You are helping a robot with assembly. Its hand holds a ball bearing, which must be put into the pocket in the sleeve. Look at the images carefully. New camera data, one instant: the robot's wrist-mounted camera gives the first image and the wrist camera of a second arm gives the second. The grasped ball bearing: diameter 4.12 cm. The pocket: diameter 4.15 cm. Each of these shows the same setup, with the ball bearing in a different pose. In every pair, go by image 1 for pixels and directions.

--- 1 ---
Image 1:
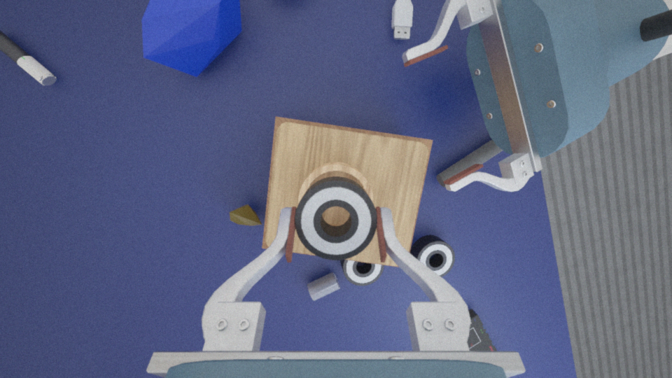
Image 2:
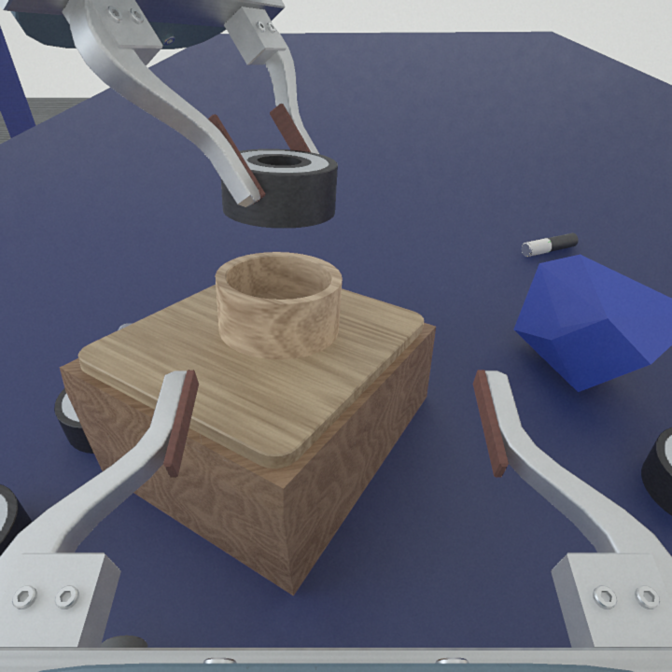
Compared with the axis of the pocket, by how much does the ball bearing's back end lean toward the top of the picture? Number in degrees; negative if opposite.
0
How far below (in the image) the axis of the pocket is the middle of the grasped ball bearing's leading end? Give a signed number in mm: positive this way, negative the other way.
0.1
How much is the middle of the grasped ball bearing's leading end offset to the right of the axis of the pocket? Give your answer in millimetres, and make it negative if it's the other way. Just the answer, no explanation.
0.0
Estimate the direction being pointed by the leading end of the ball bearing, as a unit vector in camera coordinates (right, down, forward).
[-0.01, -0.17, 0.99]

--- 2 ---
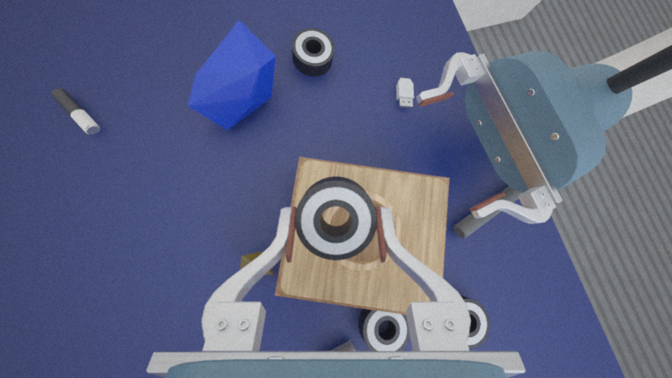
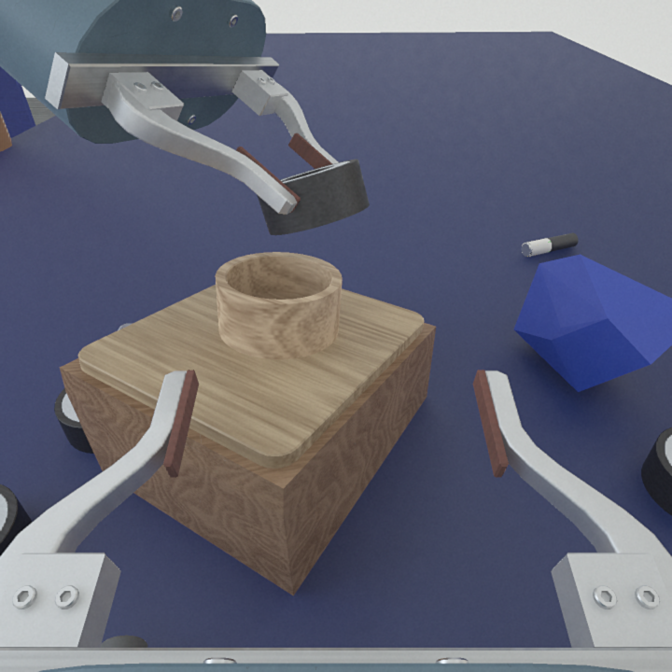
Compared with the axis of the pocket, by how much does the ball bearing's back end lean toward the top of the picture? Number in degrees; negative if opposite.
-21
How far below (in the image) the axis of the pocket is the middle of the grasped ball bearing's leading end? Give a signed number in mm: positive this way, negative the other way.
-8.6
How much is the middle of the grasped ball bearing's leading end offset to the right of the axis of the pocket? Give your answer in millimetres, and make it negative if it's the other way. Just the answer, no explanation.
-16.6
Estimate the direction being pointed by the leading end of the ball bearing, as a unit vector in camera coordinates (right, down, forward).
[0.00, -0.17, 0.99]

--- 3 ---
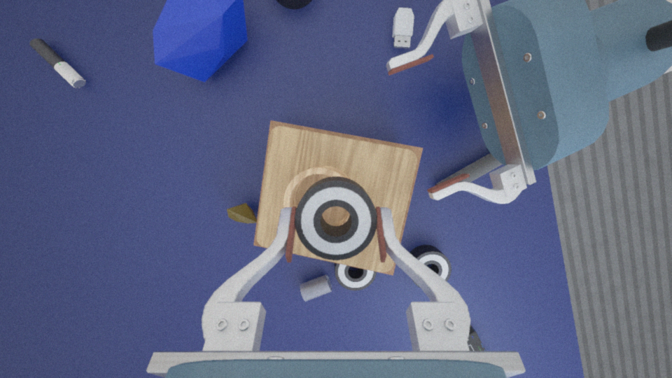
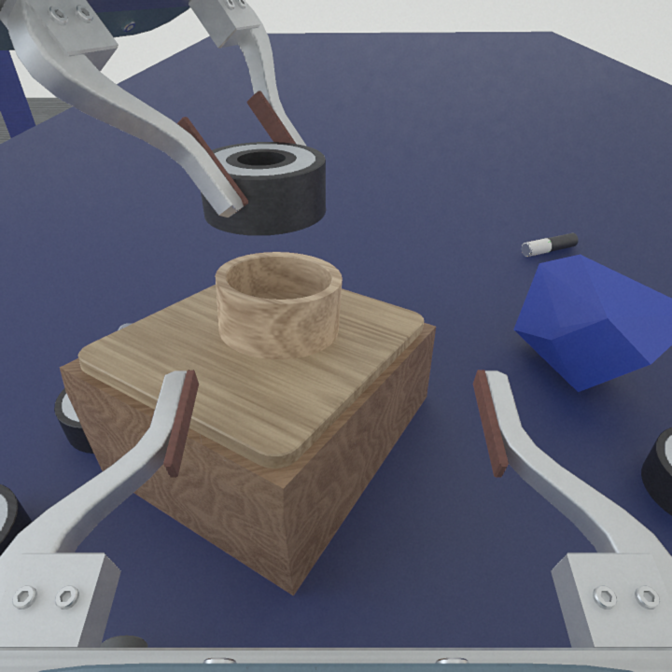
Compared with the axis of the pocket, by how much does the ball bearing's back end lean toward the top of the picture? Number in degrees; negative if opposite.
-1
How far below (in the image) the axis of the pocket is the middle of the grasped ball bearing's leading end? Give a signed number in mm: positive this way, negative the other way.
-1.8
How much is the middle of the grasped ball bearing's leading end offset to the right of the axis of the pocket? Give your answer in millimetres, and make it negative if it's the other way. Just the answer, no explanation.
14.4
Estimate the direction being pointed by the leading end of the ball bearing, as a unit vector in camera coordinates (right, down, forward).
[0.00, -0.17, 0.99]

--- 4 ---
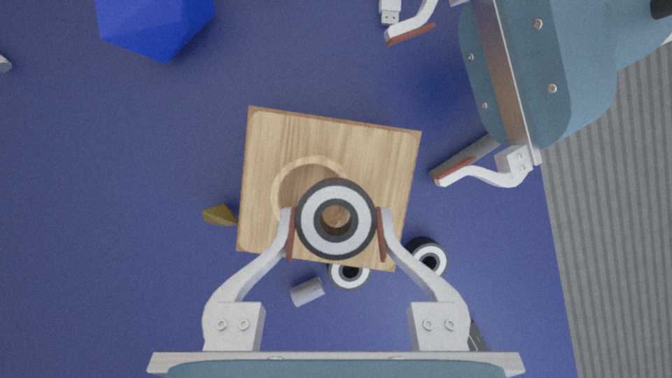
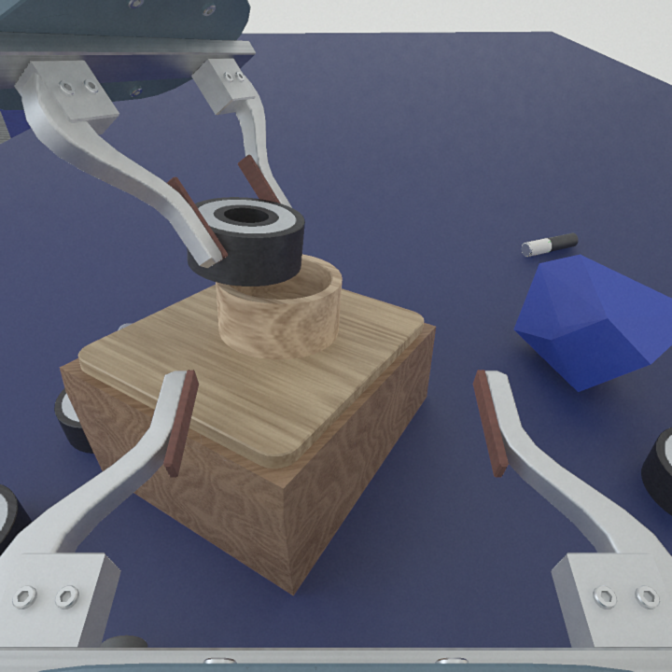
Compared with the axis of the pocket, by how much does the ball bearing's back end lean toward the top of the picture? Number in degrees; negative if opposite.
3
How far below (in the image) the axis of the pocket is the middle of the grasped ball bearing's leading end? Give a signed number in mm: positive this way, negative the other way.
6.6
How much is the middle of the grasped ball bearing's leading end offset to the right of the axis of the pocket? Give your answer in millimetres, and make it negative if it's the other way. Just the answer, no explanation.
14.0
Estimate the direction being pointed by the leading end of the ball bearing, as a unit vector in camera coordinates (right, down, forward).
[0.01, -0.11, 0.99]
